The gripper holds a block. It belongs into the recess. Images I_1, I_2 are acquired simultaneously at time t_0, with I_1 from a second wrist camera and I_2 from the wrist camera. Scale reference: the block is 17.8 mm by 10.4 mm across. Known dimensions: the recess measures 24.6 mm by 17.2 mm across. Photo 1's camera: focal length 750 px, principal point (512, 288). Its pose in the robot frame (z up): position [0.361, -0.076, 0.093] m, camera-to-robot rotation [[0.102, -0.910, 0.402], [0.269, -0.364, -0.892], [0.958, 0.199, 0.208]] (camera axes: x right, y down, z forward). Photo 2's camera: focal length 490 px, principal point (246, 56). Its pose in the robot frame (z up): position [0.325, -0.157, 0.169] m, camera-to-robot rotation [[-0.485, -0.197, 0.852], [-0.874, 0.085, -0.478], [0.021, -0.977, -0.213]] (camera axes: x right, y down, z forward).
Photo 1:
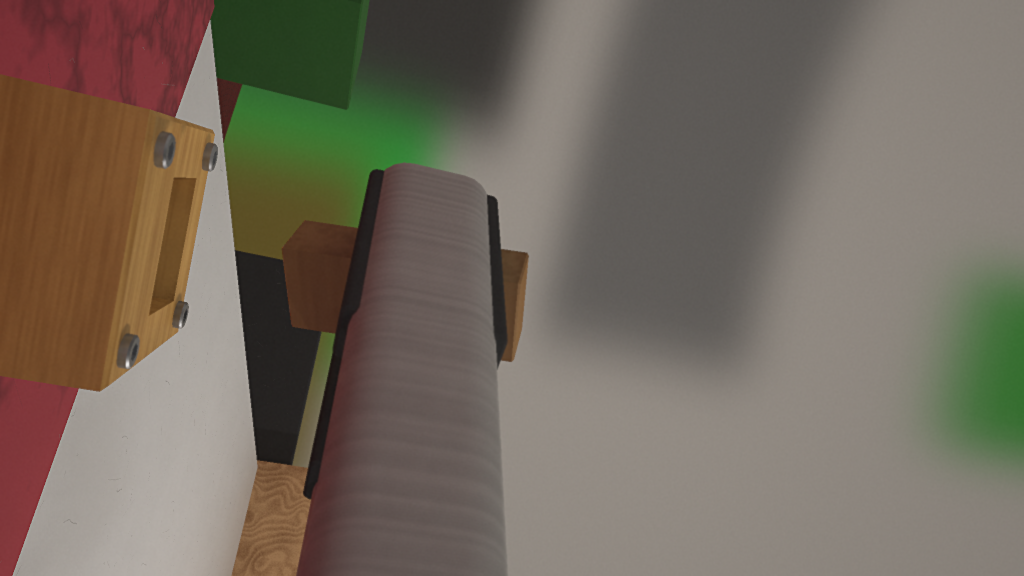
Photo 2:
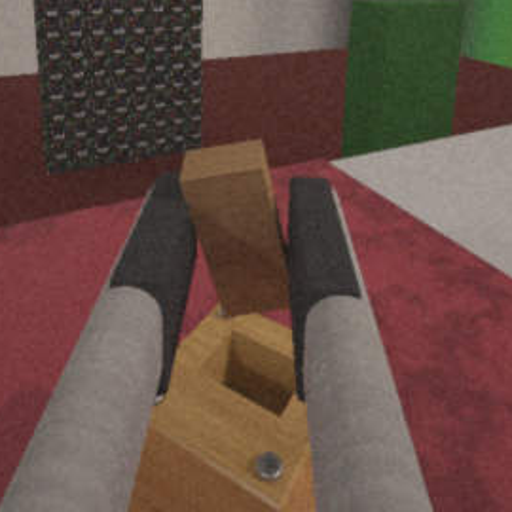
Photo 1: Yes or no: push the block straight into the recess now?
No. Tilt the block's rear end 2.5 deg down in the image and 17.9 deg away from the camera, pivoting on its tip. Roll it 29.1 deg clockwise, as seen from its rear end. Then slide it straight in.
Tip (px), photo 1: (296, 273)
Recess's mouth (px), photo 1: (173, 243)
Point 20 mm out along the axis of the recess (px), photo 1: (284, 265)
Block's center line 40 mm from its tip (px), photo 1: (502, 305)
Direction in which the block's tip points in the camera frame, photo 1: [-0.98, -0.15, 0.10]
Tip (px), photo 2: (260, 295)
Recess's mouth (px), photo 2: (253, 368)
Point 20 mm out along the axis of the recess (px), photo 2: (255, 303)
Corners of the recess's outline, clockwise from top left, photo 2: (232, 329), (309, 366), (280, 417), (196, 371)
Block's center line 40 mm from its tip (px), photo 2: (225, 171)
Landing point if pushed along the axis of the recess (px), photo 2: (257, 369)
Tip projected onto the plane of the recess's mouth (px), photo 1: (173, 248)
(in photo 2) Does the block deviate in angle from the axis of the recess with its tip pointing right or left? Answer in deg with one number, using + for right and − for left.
12.5
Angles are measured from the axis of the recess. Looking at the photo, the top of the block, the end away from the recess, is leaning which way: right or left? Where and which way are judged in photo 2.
left
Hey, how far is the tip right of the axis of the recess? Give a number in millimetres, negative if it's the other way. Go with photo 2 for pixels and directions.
1.1
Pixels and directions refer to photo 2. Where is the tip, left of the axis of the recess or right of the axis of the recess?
Right
